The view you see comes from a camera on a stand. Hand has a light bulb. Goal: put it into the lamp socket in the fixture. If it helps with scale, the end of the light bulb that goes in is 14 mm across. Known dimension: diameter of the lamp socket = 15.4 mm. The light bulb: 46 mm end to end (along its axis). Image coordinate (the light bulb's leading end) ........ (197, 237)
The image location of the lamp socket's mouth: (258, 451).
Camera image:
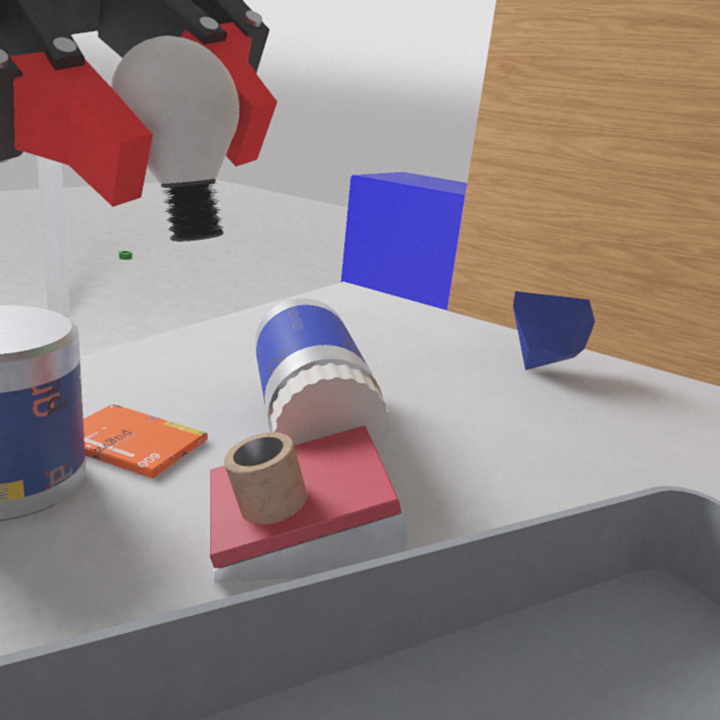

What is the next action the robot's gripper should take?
Swing the light bulb's tail end 8 deg left and 5 deg towards the camera, pivoting on its leading end. Move the light bulb 2 mm left and 3 mm away from the camera. Then slide it straight in.
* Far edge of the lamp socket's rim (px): (254, 439)
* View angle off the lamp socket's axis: 60 deg
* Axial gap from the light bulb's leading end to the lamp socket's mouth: 66 mm
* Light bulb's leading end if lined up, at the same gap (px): (190, 236)
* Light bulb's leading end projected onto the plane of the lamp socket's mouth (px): (264, 454)
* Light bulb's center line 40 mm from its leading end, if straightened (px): (145, 68)
